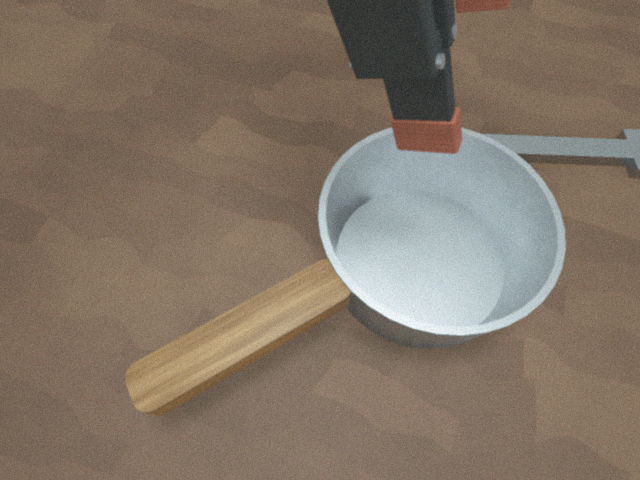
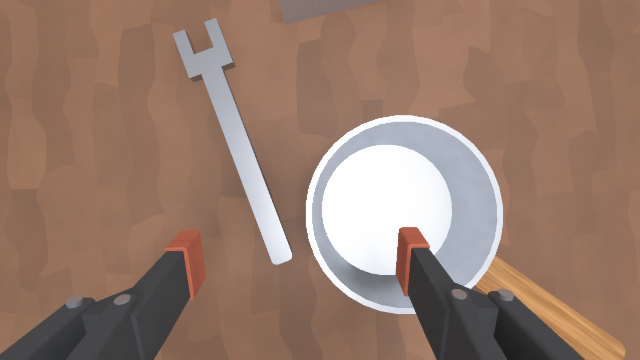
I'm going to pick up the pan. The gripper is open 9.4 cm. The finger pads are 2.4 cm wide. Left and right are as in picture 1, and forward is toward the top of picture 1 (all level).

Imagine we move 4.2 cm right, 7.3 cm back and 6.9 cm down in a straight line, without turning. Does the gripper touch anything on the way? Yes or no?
Yes
